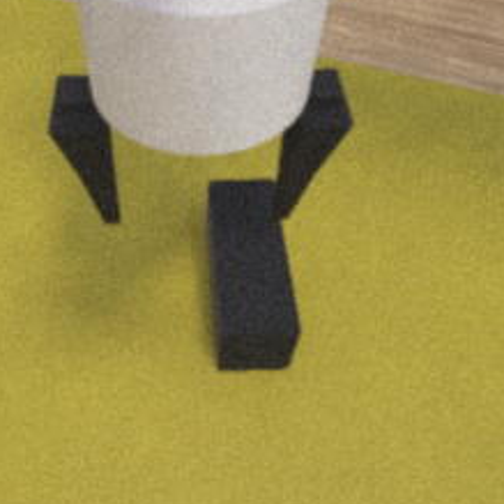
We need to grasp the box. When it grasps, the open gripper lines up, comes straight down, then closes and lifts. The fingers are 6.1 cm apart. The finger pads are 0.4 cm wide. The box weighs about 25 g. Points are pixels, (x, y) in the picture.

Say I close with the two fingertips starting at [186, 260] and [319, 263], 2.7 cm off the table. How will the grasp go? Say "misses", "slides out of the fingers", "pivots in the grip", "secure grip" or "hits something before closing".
secure grip
